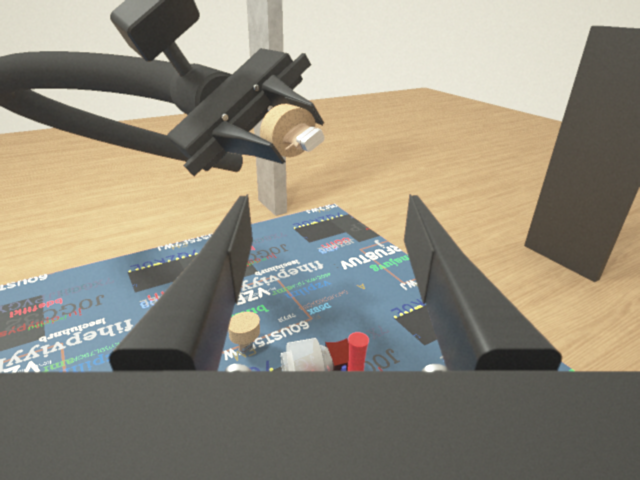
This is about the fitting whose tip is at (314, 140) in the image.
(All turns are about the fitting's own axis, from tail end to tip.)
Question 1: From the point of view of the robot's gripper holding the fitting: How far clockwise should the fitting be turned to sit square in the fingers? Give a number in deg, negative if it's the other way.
8
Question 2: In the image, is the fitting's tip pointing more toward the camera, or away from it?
toward
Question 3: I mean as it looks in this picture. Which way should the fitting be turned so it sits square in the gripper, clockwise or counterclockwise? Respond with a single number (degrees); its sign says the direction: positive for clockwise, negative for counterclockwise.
-8
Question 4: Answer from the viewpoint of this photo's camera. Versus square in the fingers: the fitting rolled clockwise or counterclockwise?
clockwise
